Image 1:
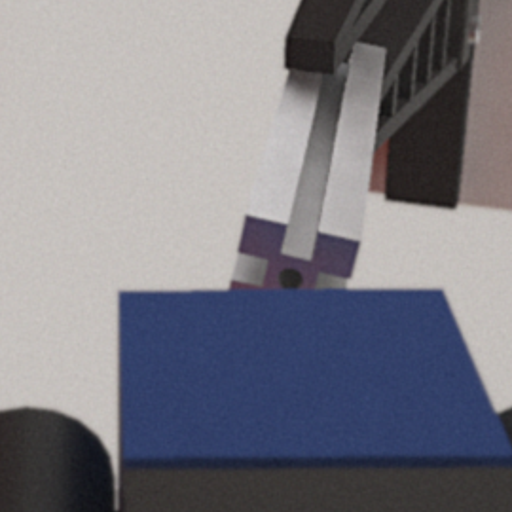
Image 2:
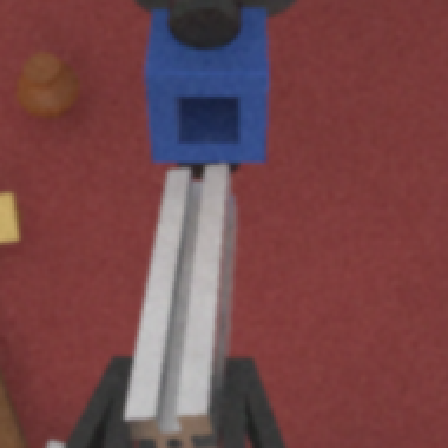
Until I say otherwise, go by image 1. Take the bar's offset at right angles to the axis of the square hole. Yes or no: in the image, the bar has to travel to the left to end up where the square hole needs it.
Yes

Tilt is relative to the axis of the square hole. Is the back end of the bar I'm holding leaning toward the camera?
No.

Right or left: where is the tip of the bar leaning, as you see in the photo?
left

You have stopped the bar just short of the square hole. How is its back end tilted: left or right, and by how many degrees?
Right, 11°

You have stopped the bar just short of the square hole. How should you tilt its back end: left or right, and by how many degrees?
Left, 11°

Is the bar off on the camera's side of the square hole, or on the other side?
the other side
